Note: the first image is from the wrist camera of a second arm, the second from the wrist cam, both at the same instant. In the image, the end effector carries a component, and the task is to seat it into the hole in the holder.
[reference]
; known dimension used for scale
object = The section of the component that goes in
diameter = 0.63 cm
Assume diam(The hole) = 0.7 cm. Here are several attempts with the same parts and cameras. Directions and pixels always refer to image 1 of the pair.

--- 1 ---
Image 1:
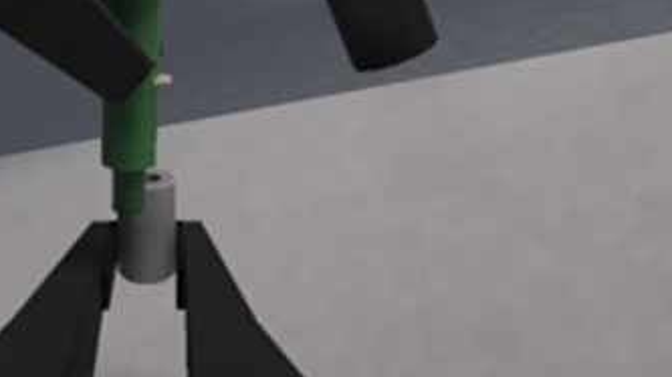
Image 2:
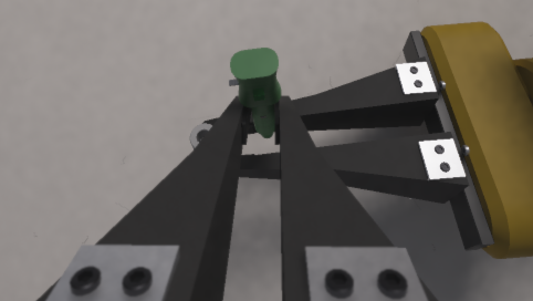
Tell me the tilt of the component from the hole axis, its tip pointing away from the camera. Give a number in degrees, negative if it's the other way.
-2.8
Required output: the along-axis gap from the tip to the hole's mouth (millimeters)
5.2

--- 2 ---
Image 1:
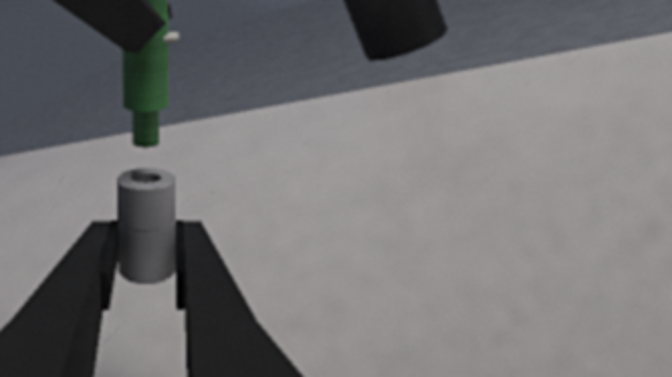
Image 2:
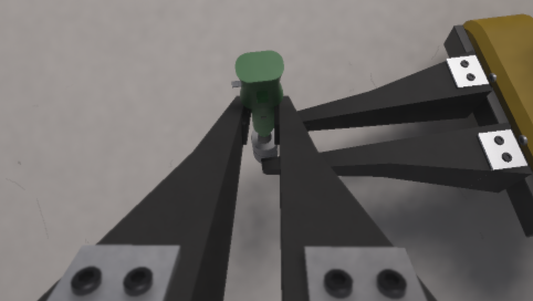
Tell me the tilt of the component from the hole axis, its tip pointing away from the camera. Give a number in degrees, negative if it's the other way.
0.0
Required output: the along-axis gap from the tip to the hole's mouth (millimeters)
8.1

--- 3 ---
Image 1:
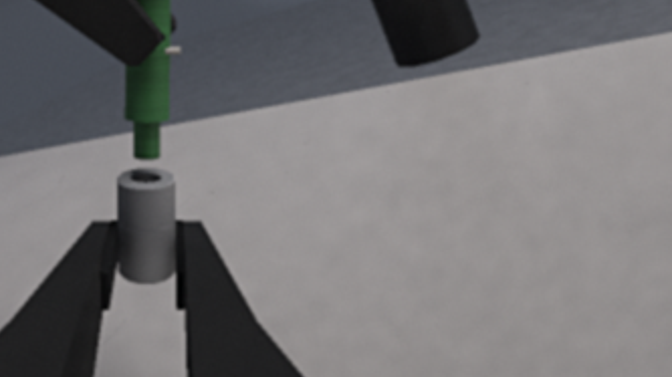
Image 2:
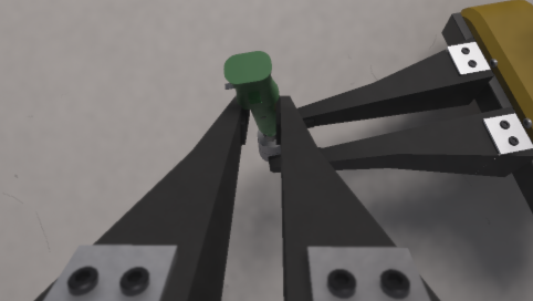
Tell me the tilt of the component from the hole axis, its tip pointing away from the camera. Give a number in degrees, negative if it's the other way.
-6.6
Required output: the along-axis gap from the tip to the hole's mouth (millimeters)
4.8

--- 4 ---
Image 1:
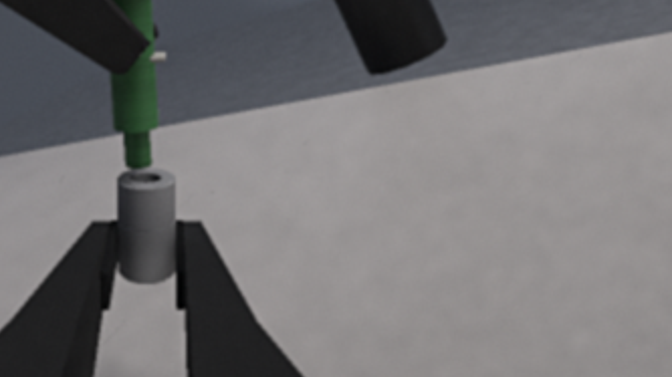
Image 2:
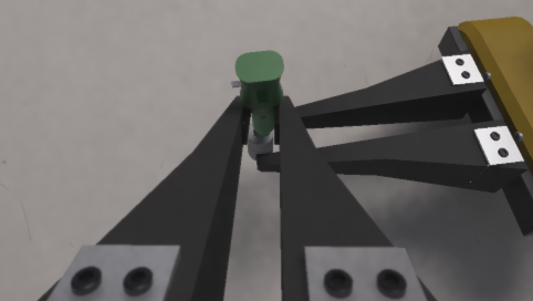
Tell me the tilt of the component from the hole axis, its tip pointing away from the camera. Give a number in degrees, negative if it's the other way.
-2.2
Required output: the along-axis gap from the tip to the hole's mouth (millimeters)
3.6

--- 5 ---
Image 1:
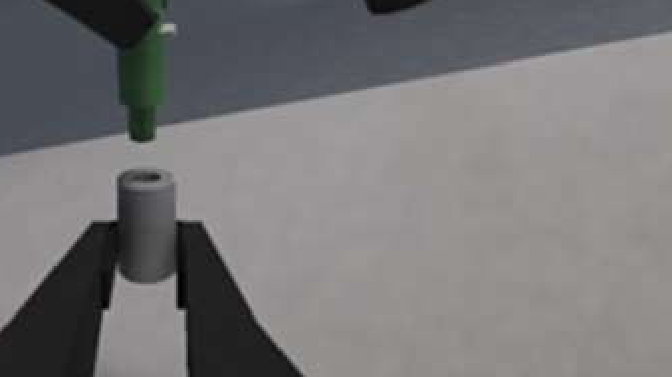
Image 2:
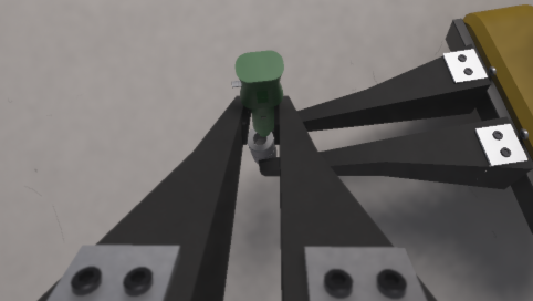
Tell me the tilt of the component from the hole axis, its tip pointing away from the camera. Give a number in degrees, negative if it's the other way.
4.6
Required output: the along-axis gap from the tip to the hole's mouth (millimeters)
10.6

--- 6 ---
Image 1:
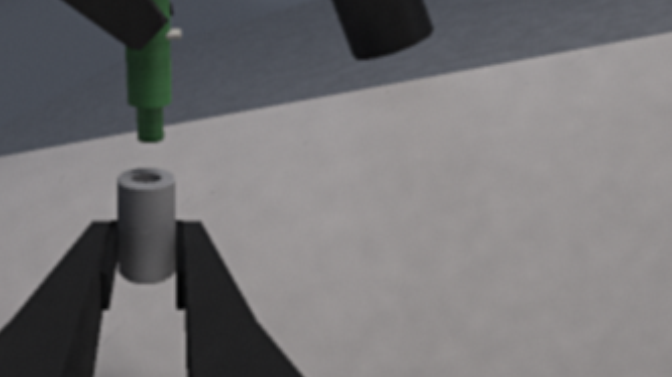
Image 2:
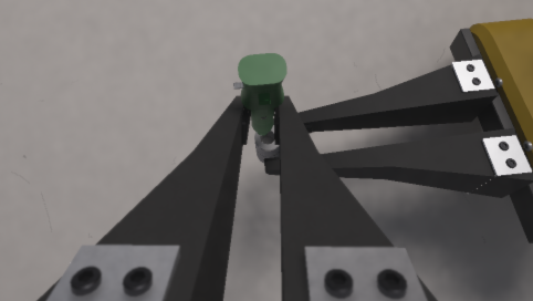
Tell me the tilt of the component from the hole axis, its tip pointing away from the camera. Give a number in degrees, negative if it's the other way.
1.6
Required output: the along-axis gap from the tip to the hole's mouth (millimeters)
8.4
